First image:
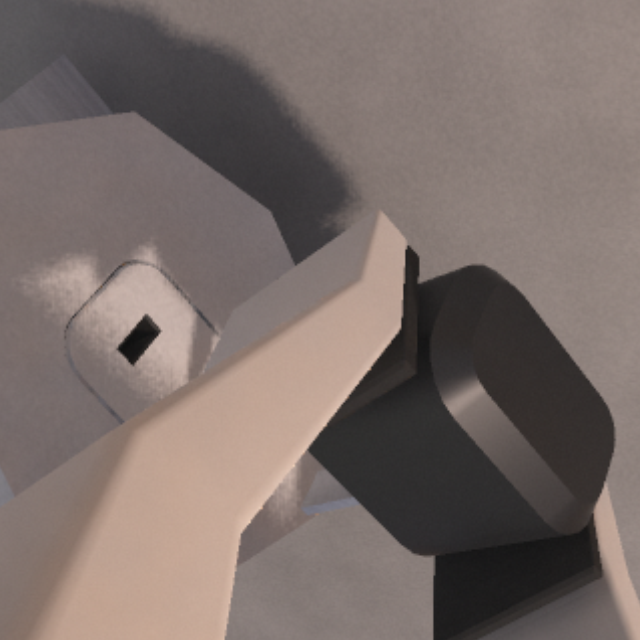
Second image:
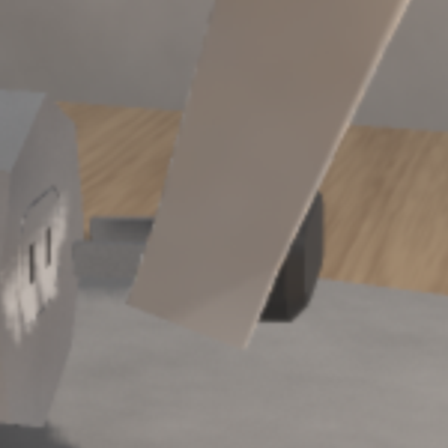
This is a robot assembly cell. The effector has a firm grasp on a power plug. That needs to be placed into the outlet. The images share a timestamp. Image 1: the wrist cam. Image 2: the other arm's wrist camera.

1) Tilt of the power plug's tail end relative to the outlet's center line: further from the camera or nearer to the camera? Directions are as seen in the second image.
nearer
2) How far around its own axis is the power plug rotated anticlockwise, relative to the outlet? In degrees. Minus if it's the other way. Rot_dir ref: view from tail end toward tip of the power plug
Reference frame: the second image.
6.8
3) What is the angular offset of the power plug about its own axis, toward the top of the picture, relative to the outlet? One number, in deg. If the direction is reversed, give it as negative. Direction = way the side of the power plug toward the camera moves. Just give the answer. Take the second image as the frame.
-6.8
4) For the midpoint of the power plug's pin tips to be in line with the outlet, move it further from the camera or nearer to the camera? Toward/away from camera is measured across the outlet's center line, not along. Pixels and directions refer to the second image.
further
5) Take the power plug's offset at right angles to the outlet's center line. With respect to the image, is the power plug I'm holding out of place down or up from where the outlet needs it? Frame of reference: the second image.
up
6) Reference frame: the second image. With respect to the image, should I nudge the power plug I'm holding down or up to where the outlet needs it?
down
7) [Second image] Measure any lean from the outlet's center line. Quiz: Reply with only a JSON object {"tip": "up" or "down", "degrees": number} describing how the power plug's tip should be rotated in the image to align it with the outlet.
{"tip": "up", "degrees": 3.8}
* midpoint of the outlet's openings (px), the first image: (171, 374)
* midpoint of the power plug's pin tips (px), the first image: (279, 463)
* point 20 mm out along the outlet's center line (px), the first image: (270, 326)
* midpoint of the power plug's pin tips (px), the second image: (82, 246)
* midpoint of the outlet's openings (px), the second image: (40, 255)
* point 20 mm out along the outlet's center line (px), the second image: (139, 264)
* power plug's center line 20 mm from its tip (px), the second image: (188, 247)
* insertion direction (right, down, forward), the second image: [-0.98, -0.11, 0.18]
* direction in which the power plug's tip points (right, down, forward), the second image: [-0.97, -0.05, 0.25]
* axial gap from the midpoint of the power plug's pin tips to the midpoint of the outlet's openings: 11.9 mm
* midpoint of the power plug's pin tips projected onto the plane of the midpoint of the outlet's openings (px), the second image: (19, 240)
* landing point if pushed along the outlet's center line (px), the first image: (220, 485)
